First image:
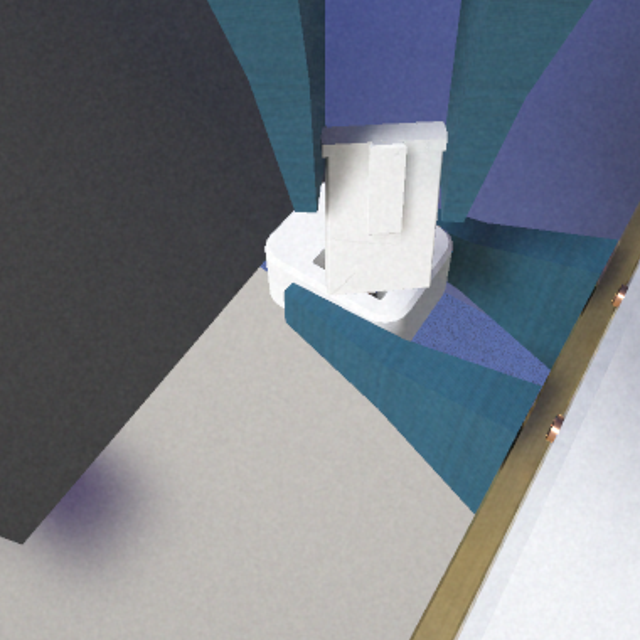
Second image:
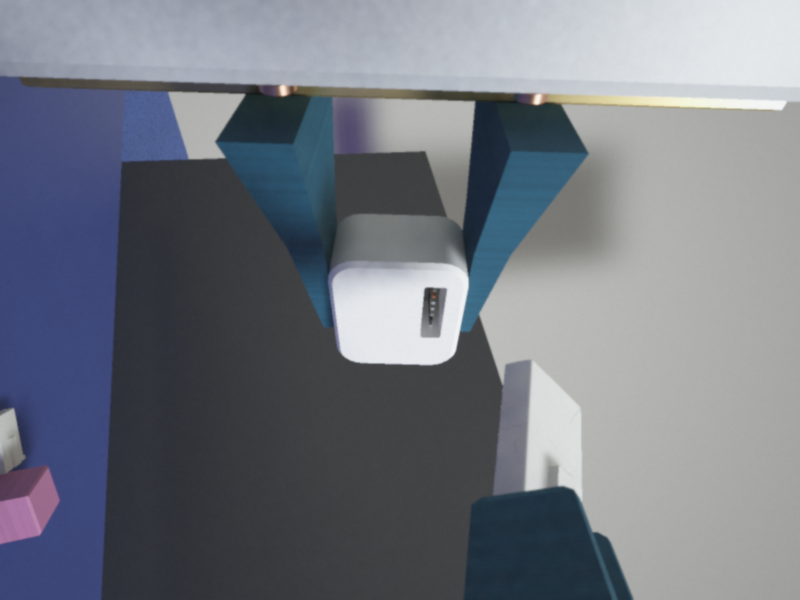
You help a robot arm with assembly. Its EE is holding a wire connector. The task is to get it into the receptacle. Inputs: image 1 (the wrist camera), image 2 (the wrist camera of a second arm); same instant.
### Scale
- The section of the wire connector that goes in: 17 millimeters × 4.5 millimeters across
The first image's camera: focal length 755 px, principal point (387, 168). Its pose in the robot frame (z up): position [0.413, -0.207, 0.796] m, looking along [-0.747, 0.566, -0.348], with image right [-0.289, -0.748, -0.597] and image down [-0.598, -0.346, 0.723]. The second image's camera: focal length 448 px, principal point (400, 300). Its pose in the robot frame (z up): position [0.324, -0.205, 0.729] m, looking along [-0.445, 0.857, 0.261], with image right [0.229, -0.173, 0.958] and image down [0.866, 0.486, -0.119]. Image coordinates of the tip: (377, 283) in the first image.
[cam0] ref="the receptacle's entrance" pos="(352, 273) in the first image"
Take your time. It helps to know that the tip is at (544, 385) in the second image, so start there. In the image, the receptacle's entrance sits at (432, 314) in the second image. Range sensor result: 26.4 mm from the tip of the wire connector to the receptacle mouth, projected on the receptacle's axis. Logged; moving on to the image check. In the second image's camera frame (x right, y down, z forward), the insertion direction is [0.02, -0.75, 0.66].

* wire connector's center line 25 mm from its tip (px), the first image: (383, 154)
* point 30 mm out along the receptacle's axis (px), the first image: (354, 174)
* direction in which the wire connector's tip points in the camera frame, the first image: [-0.04, 0.84, 0.54]
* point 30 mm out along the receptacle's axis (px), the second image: (437, 445)
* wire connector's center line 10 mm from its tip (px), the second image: (542, 448)
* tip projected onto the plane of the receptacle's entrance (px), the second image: (518, 267)
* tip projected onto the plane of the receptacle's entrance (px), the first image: (372, 364)
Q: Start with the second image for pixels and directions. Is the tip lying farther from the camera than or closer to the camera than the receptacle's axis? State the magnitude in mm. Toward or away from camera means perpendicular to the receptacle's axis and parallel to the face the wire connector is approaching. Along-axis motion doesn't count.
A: closer, 11.2 mm
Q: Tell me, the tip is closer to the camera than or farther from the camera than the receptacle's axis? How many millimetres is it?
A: closer, 11.2 mm
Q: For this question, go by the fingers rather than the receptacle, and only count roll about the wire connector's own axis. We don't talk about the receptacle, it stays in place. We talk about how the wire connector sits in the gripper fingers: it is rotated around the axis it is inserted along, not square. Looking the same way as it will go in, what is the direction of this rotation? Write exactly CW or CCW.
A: CCW
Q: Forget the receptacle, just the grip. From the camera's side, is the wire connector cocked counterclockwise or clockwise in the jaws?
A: counterclockwise
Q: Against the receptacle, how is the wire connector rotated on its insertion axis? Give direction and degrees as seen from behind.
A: Anticlockwise 41.3°
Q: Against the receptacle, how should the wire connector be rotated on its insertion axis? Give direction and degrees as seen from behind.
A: Clockwise 41.3°
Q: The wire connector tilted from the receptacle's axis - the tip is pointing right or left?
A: right
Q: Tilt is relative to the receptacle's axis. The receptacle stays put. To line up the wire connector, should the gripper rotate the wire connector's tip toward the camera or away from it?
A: Rotate the tip 4.6° away from the camera.
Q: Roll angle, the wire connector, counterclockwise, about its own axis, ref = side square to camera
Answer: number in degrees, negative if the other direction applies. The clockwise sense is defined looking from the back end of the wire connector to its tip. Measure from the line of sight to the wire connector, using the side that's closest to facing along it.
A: 27.0
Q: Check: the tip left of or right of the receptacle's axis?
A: right
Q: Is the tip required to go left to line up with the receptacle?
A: yes
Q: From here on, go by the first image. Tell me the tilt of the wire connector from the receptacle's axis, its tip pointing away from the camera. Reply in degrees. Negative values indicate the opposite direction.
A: -13.1
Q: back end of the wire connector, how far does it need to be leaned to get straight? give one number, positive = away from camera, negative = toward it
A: -13.1°
